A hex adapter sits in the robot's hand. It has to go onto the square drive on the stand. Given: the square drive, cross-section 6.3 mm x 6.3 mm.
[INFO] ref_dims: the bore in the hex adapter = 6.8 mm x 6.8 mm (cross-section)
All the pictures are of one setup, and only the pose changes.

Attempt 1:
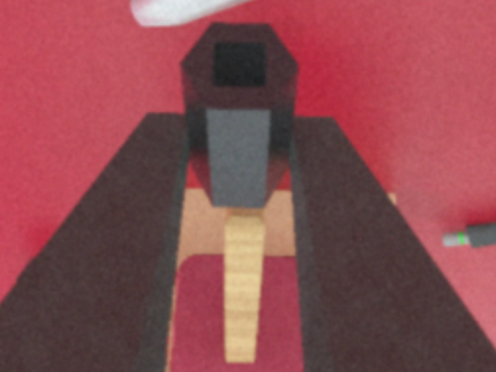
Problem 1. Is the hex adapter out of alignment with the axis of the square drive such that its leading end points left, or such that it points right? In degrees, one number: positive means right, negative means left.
1
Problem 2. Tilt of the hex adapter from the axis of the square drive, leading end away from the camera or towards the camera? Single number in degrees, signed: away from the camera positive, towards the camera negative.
2
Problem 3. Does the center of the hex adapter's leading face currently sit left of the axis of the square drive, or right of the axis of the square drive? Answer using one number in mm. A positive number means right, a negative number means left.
-1
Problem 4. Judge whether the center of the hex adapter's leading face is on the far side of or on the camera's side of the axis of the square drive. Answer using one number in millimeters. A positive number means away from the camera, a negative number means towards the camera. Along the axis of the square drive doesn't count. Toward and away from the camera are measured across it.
1

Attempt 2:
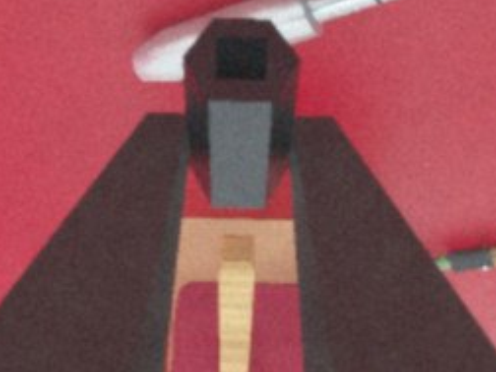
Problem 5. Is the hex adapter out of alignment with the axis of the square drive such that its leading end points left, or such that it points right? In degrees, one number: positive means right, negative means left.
0
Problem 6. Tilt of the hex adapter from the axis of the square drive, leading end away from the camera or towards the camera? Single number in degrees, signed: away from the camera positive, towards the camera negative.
0
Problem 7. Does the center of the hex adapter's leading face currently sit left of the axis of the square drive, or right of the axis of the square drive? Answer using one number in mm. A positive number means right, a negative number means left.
0
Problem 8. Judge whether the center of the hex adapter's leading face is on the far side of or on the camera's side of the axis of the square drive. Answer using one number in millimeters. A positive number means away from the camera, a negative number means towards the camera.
0

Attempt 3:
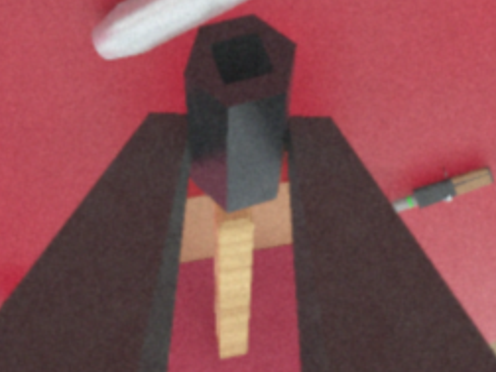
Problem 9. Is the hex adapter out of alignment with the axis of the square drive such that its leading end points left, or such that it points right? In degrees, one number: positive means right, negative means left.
0
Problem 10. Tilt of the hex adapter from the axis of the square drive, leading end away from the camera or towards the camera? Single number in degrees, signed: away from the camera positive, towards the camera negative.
0
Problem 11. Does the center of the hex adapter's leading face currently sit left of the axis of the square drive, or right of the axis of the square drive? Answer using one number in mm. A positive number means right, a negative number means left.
1
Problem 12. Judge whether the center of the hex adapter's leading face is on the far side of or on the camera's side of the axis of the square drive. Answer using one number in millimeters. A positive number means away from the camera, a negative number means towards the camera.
-4

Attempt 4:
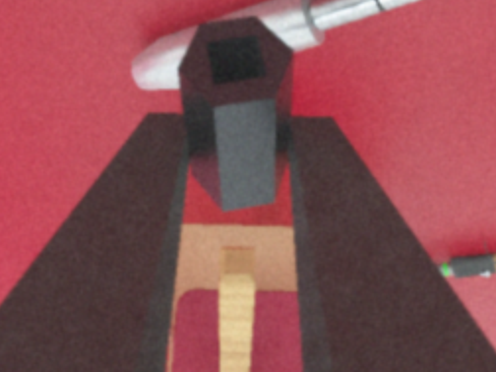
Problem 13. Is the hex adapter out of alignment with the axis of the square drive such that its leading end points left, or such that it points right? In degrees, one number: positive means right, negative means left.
2
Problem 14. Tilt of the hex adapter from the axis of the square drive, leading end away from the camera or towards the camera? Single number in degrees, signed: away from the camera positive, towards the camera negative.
0
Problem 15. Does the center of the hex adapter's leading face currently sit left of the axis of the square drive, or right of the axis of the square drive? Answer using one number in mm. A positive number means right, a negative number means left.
0
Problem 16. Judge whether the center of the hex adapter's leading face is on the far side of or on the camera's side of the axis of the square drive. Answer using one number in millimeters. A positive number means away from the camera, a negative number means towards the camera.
3

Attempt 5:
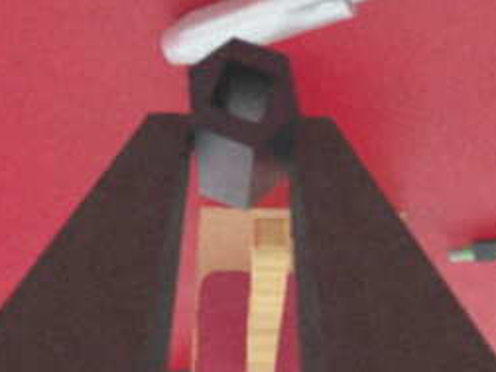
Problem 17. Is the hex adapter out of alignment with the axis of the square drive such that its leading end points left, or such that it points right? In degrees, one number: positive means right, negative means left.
-1
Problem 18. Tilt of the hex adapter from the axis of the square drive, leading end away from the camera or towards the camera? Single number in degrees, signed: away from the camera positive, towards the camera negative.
11
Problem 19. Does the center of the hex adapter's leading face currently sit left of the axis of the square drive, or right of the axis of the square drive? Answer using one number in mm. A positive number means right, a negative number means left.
-6

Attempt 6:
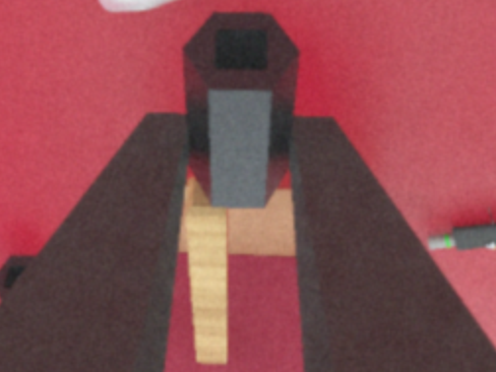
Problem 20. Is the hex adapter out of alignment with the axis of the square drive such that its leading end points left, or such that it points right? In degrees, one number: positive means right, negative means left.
0
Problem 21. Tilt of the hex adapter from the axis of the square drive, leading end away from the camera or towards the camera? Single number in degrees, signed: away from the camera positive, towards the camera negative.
-3
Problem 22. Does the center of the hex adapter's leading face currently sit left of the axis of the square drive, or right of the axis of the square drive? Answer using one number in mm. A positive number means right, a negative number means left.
5
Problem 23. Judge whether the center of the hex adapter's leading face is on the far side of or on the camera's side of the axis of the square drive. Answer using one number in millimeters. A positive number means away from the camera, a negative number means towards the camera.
1

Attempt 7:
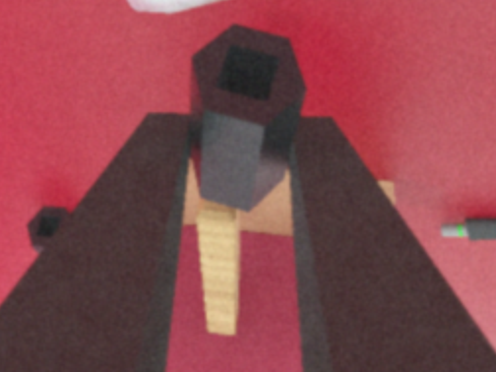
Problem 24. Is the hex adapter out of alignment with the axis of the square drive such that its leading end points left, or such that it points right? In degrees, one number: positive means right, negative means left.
-3
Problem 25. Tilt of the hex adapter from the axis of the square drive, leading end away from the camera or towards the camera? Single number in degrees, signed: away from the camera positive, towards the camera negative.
1
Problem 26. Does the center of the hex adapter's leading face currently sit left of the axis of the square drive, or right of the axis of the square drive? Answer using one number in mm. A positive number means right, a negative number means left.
3
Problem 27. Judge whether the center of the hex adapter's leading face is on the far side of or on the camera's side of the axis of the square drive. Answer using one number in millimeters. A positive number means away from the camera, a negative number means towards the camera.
0

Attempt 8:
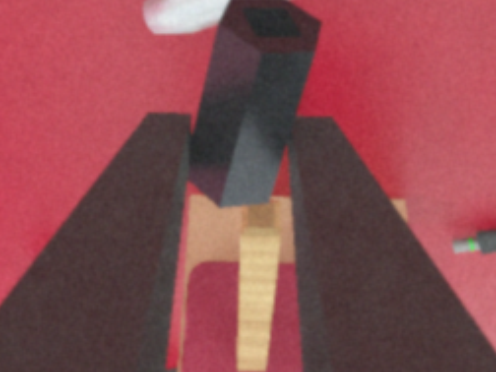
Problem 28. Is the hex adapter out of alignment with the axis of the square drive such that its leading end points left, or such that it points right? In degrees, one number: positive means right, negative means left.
-10
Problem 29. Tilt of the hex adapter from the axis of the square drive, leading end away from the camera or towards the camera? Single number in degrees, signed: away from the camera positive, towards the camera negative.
-17
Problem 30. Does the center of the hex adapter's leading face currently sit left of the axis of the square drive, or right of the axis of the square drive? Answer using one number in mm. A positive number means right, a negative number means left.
-5
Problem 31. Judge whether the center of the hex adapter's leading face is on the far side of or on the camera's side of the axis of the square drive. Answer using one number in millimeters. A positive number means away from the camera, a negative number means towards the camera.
1
